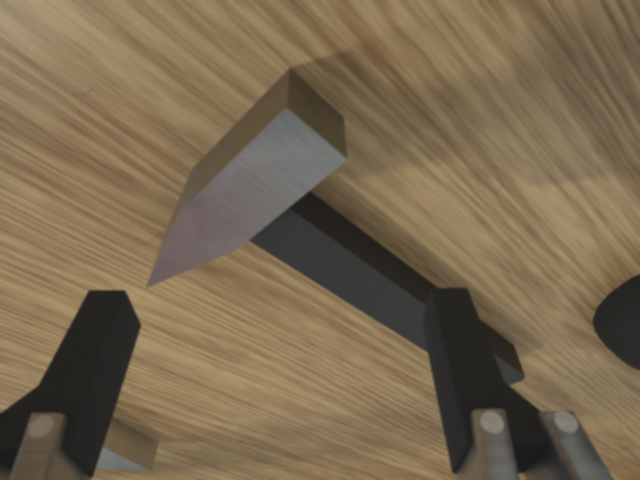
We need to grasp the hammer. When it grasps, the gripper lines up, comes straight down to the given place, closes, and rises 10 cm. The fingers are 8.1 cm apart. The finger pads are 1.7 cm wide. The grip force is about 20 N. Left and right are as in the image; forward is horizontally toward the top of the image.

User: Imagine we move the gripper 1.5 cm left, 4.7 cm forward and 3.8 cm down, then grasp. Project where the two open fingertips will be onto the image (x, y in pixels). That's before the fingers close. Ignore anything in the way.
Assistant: (65, 87) and (372, 86)

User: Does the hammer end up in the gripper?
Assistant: No

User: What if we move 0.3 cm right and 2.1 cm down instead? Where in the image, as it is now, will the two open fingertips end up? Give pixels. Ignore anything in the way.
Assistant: (161, 255) and (424, 253)

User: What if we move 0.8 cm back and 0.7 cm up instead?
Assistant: (135, 347) and (425, 345)

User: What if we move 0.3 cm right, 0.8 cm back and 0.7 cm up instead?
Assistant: (147, 345) and (437, 343)

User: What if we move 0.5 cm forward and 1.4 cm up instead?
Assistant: (112, 343) and (439, 341)

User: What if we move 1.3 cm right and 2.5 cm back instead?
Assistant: (197, 356) and (454, 354)
